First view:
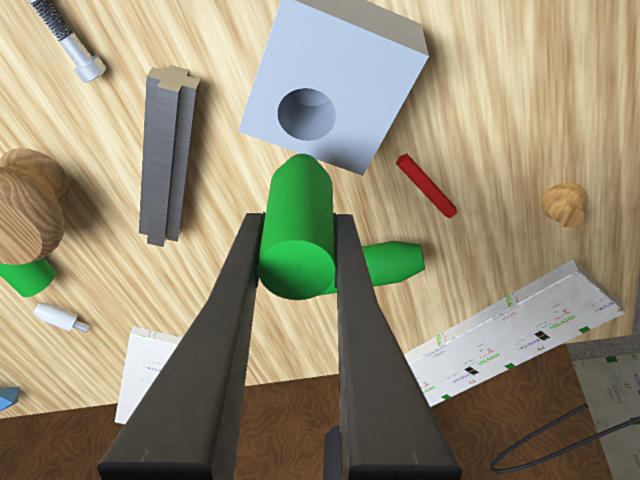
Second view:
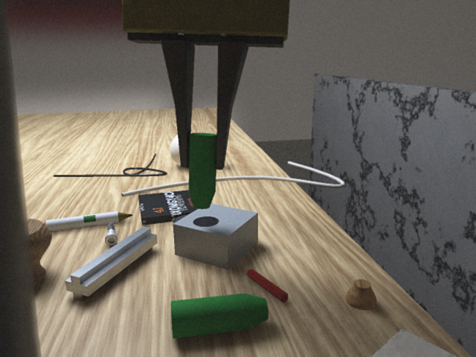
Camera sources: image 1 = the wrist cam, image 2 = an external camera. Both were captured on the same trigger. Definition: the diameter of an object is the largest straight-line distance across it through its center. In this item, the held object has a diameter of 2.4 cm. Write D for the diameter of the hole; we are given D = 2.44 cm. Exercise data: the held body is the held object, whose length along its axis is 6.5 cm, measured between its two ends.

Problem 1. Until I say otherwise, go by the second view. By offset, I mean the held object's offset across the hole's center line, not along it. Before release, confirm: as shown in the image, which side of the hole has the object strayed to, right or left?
Left
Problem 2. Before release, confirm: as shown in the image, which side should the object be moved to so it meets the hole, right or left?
Right
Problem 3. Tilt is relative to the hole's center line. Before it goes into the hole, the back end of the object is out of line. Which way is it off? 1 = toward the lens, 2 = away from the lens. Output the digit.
2
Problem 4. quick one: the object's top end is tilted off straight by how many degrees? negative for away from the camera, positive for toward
-5°
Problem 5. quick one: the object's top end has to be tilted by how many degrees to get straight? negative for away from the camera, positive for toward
+5°
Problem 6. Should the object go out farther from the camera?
Yes
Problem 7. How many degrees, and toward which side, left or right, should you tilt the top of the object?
4 degrees, left
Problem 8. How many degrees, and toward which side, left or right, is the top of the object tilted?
4 degrees, right
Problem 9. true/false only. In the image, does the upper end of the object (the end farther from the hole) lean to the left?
false
